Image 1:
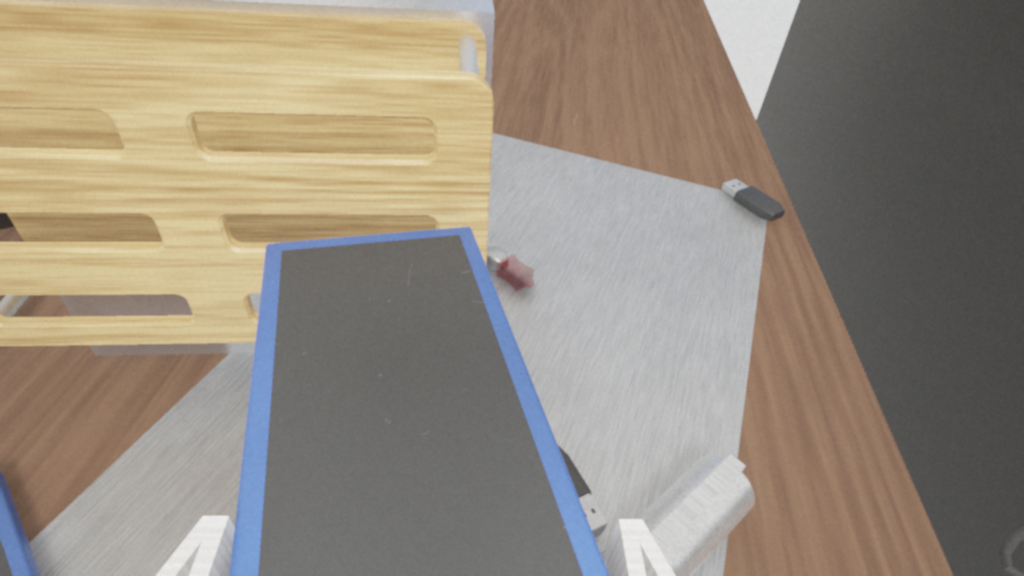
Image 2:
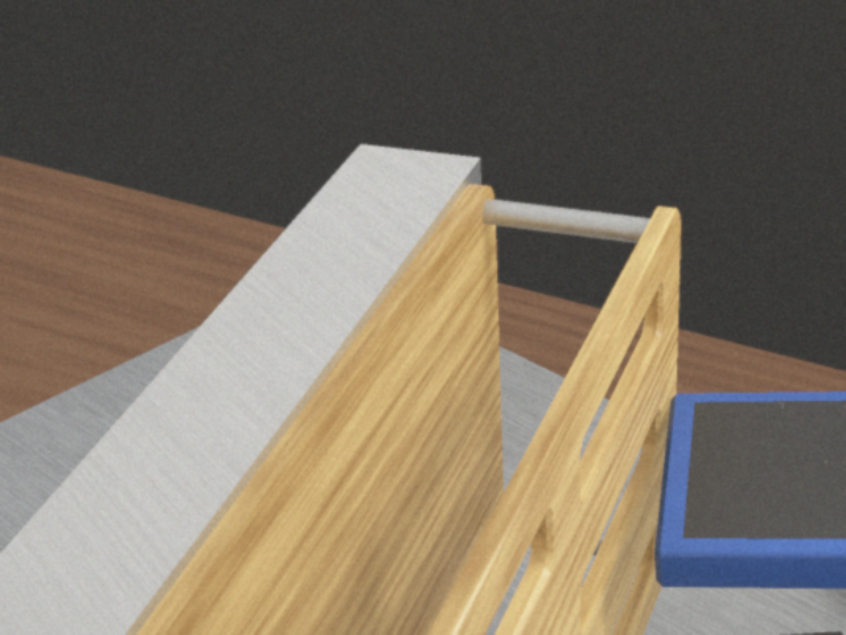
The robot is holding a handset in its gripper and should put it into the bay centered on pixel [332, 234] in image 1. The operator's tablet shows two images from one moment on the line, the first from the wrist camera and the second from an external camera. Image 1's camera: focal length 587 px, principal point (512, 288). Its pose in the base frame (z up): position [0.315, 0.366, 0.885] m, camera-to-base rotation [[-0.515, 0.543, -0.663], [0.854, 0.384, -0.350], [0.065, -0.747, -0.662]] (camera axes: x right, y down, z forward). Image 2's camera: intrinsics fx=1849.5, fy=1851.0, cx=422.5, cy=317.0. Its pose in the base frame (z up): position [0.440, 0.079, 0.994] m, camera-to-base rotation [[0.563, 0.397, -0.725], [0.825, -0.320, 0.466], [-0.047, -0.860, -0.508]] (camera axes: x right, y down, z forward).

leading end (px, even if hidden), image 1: (373, 245)
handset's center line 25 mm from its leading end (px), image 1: (381, 301)
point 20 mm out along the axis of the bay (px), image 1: (320, 281)
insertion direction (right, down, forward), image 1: [-0.08, -0.67, 0.74]
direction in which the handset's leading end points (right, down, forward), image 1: [-0.26, -0.60, 0.76]
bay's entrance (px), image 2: (623, 514)
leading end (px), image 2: (663, 484)
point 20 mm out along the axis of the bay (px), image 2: (728, 532)
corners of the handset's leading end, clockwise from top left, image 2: (670, 399), (672, 424), (656, 580), (654, 553)
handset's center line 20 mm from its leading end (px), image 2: (769, 484)
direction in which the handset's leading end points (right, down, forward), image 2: [-0.98, 0.02, 0.21]
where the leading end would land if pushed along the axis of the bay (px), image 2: (638, 480)
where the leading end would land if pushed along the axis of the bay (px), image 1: (375, 234)

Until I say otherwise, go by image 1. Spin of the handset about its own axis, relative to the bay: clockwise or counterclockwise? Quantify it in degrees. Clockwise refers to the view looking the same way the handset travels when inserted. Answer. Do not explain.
0.5° clockwise

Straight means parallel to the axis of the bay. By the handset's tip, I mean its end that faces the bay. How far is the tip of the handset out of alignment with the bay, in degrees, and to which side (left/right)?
8.6 degrees, left

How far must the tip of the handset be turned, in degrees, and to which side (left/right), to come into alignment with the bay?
8.6 degrees, right

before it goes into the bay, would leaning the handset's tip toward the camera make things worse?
no

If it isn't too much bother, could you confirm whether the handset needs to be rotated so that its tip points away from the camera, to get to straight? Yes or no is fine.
No

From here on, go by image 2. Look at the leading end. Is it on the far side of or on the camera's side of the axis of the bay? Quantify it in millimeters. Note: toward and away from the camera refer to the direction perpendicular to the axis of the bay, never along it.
10 mm to the far side

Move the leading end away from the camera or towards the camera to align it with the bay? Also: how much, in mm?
10 mm towards

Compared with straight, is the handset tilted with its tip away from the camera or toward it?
It's tilted with its tip toward the camera.

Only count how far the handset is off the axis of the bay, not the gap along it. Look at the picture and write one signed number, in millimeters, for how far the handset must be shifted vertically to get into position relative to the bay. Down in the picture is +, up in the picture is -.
+7 mm

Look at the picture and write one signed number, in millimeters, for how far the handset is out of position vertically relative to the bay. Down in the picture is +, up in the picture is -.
-7 mm
